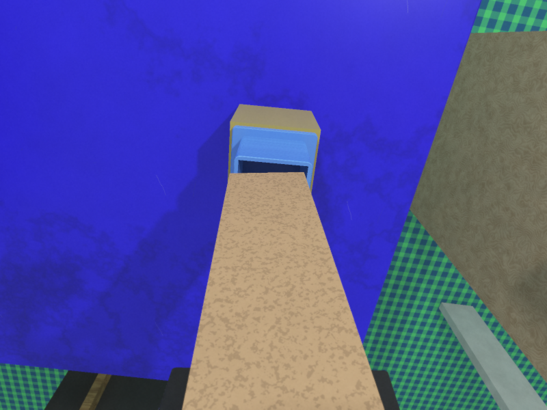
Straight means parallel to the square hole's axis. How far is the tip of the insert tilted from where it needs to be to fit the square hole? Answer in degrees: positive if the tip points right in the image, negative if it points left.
-3°
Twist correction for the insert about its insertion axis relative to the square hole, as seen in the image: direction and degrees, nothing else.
clockwise 6°
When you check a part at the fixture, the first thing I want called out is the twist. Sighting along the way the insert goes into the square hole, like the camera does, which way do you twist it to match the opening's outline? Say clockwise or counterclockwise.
clockwise
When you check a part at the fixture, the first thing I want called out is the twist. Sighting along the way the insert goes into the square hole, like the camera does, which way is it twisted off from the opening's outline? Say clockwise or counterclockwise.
counterclockwise
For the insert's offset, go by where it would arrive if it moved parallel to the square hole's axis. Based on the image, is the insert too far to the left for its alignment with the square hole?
Yes
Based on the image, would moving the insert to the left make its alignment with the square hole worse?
Yes
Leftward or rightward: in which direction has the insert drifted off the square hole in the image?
Leftward
